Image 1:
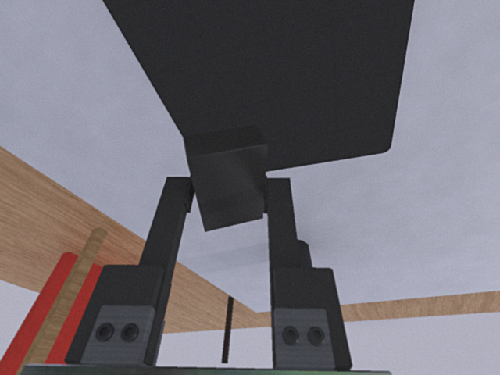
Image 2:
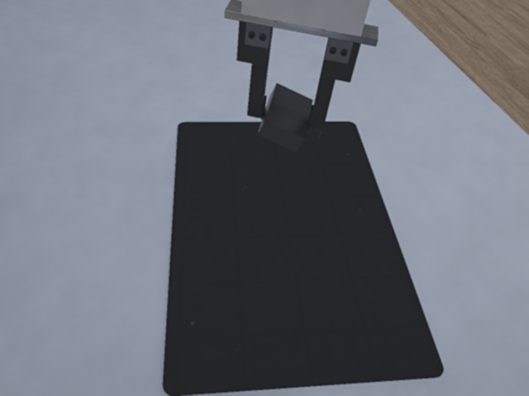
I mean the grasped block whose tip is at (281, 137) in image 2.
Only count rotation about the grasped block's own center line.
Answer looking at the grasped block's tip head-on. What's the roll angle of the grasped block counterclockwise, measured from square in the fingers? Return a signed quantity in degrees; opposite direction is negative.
-17
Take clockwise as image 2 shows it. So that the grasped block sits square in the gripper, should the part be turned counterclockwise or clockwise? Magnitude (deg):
counterclockwise, 17°
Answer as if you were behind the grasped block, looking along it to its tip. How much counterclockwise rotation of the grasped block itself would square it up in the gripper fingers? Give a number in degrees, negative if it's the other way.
-17
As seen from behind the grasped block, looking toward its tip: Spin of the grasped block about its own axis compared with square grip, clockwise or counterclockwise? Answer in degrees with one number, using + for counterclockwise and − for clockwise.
17
